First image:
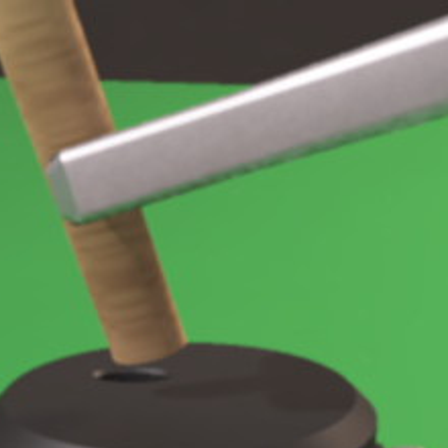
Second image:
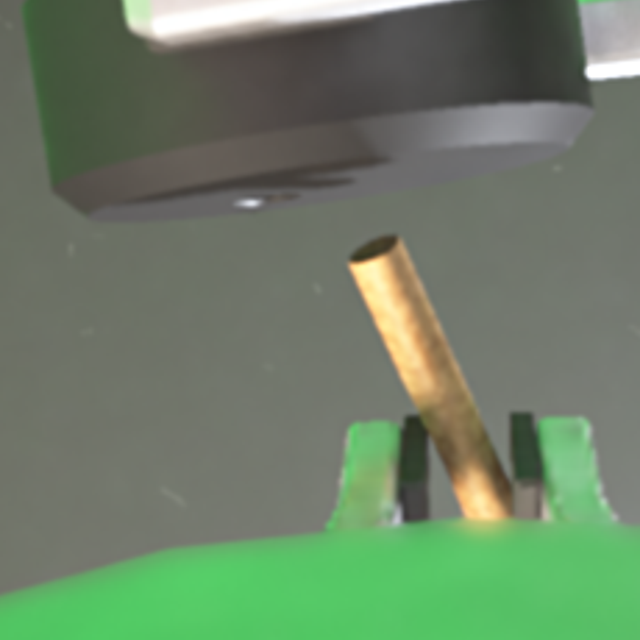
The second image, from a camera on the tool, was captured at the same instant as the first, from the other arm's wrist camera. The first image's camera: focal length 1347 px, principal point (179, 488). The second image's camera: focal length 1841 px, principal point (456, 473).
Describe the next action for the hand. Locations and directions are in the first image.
Swing the held oval peg's rear end 16 degrees to the right and 14 degrees away from the viewer, pivoting on its tip. Move the held oval peg 2.0 mm to the left and 8.5 mm away from the viewer. Then slide it straight in.
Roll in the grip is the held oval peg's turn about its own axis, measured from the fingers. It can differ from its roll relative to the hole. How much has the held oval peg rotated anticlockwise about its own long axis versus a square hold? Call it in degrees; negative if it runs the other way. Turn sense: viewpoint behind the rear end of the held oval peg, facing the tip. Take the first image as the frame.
-4
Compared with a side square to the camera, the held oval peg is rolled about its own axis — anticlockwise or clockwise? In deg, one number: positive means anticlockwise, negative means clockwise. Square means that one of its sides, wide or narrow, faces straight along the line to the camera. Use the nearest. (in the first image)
-14
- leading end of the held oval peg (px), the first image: (150, 350)
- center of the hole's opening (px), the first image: (132, 375)
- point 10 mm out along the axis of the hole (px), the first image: (130, 287)
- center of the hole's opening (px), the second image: (267, 199)
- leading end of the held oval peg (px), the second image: (374, 249)
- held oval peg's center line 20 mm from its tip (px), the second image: (471, 463)
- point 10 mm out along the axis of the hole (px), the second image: (286, 320)
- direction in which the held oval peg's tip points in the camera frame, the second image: [-0.40, -0.86, -0.32]
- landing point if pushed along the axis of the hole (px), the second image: (364, 182)
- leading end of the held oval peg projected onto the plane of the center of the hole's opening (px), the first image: (151, 399)
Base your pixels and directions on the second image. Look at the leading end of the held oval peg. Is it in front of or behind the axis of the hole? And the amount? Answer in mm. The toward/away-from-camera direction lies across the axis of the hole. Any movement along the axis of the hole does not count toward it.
in front, 3.6 mm
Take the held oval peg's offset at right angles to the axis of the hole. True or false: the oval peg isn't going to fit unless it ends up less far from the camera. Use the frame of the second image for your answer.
False
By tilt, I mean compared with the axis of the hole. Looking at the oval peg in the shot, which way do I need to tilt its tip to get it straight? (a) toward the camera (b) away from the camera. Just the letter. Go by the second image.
b
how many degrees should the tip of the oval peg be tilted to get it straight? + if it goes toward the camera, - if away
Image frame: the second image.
-14°
